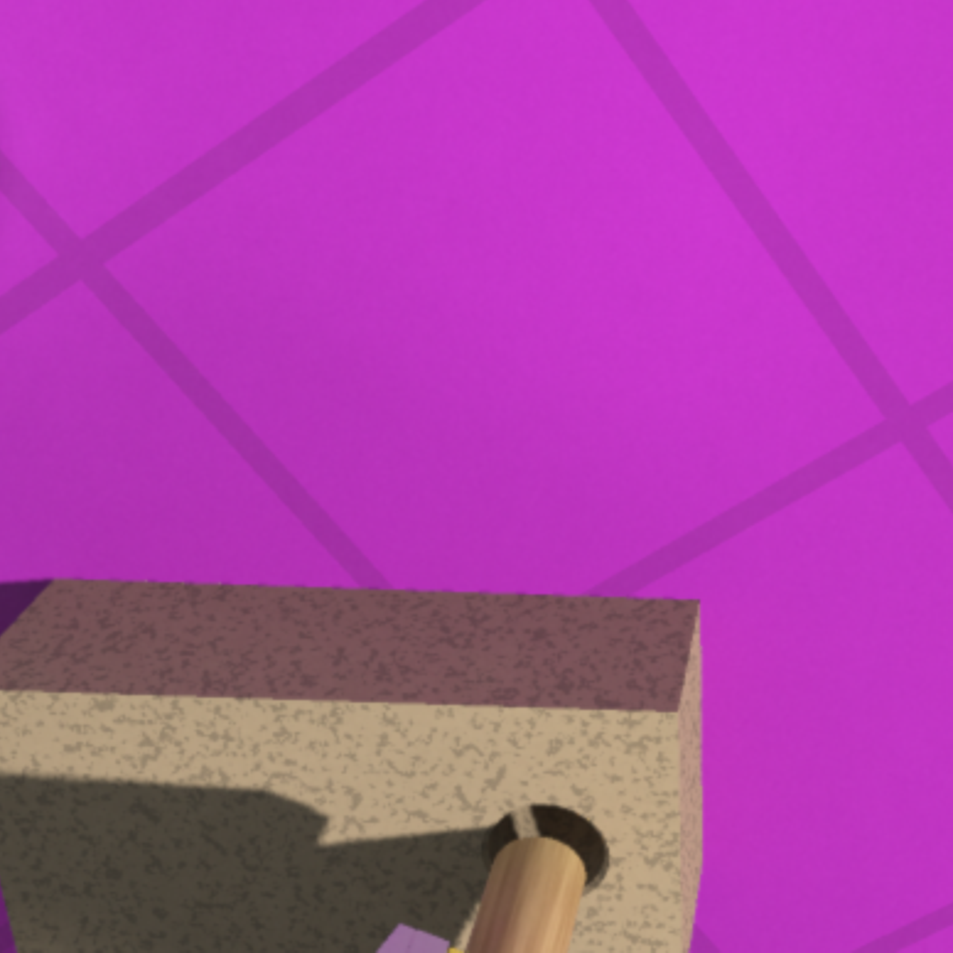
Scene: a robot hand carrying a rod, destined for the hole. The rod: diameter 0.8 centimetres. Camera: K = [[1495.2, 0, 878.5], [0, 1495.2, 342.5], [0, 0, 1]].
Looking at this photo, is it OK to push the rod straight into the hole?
Yes. It's lined up and straight, so slide it straight in.
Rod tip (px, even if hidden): [540, 869]
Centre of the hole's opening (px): [545, 854]
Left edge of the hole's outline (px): [487, 840]
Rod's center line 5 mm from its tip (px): [528, 911]
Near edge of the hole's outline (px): [558, 810]
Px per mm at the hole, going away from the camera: 8.8
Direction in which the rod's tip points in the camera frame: [0.00, -0.39, 0.92]
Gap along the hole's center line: 1.5 mm
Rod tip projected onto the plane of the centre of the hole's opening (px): [543, 857]
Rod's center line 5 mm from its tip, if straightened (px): [528, 911]
